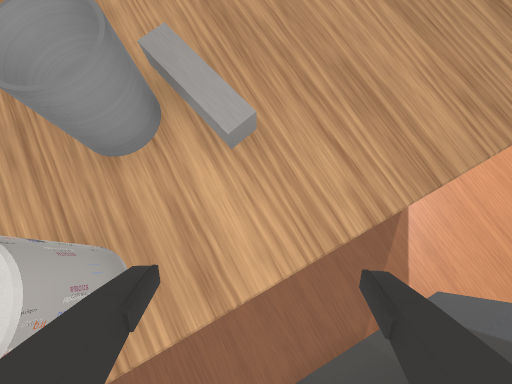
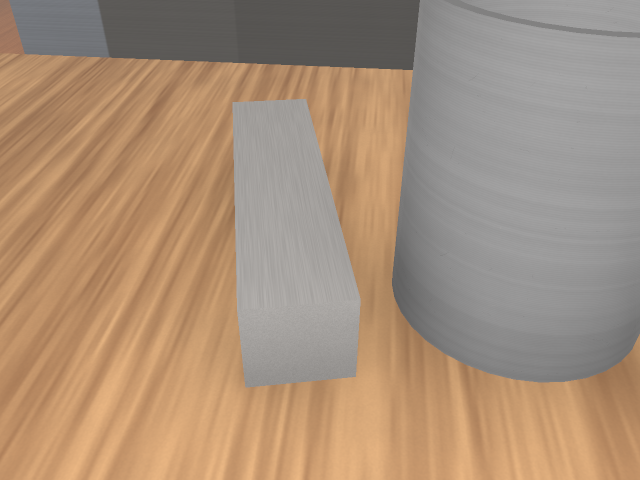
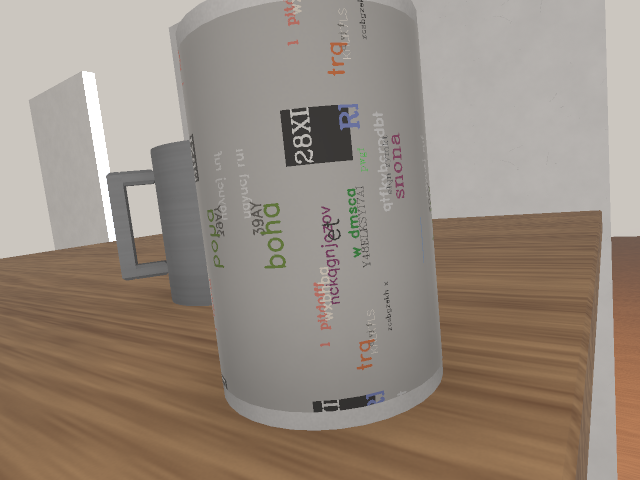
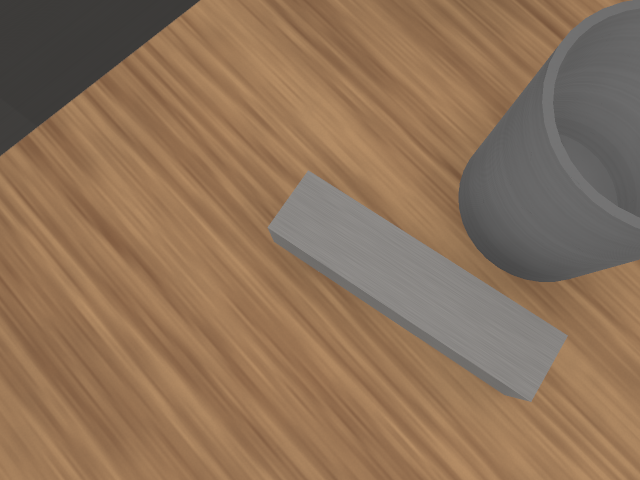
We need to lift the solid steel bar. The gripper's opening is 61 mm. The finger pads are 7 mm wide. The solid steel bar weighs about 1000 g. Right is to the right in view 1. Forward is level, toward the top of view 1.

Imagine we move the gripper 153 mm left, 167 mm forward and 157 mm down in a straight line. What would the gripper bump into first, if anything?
The mug
